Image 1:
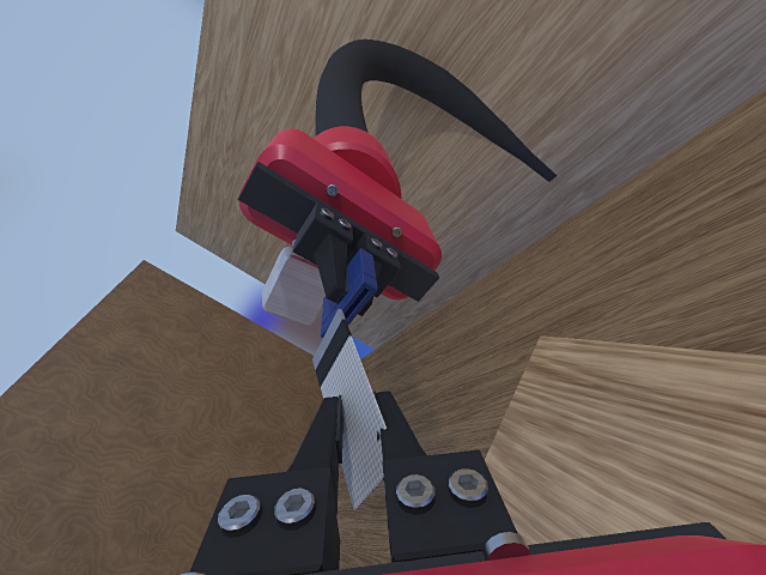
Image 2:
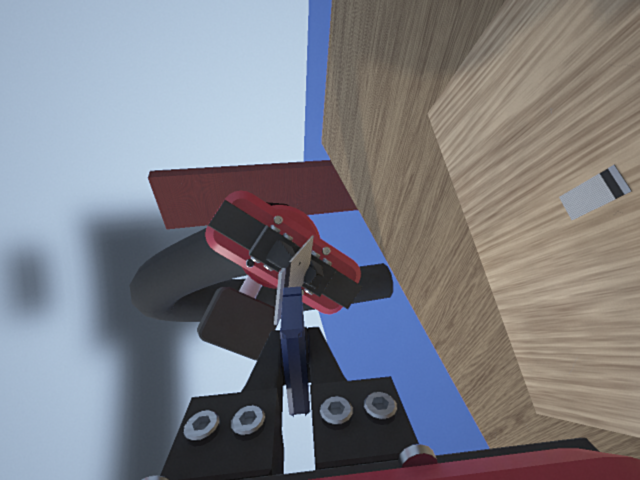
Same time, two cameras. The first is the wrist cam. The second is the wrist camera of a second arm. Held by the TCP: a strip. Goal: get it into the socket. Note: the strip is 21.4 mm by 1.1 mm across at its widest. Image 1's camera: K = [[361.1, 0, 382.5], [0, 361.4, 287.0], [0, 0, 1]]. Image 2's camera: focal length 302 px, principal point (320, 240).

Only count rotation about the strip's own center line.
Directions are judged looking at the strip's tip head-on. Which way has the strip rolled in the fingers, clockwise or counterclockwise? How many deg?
counterclockwise, 29°
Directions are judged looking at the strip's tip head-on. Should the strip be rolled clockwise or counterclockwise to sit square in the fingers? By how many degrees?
clockwise, 29°
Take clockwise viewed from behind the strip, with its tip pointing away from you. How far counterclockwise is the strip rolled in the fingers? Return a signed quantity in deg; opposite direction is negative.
-29
